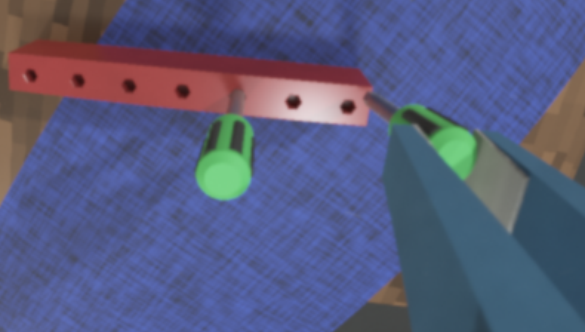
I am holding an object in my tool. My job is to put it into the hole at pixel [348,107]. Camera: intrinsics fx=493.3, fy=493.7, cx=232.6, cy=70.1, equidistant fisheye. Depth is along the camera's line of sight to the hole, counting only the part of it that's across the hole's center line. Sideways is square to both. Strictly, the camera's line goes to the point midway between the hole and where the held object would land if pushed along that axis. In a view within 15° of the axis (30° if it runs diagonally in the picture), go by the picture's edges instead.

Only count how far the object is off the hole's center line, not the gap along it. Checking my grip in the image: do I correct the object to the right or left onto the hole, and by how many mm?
Left, 11.6 mm
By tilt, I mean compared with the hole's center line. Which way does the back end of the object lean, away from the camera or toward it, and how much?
Toward the camera, 5 degrees.
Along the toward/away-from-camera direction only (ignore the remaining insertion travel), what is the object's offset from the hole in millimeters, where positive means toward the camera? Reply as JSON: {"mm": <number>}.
{"mm": 2.2}
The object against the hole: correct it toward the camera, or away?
away
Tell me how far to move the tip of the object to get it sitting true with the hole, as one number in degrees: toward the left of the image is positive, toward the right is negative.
-6°
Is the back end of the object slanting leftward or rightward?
It slants rightward.
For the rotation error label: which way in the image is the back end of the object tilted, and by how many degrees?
Right, 6°
